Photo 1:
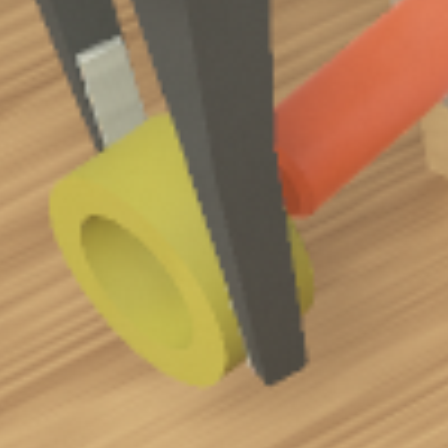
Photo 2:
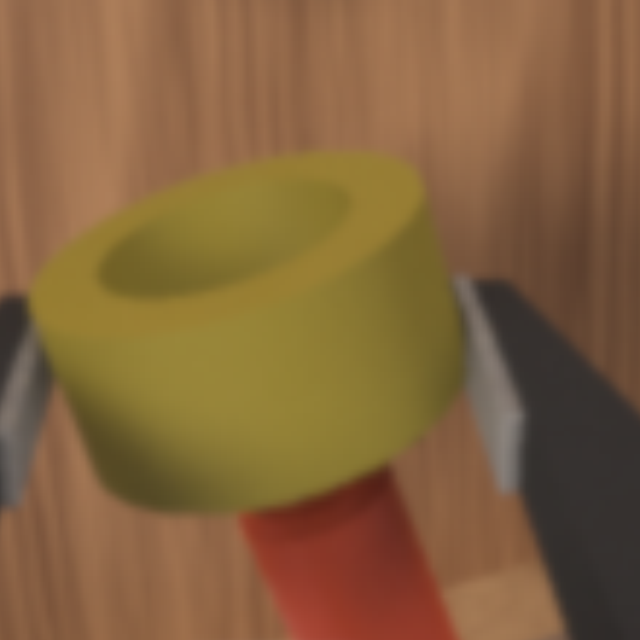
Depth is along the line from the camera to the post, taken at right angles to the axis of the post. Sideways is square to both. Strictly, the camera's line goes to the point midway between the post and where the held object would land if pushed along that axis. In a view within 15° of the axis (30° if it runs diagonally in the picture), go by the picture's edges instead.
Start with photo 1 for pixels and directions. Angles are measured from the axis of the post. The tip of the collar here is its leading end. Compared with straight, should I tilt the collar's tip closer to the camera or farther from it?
Farther from the camera.
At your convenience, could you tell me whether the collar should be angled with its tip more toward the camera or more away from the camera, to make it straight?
Away
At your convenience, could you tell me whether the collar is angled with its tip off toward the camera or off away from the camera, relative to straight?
Toward
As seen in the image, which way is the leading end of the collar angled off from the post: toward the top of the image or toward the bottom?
bottom
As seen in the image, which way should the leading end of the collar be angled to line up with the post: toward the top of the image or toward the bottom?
top
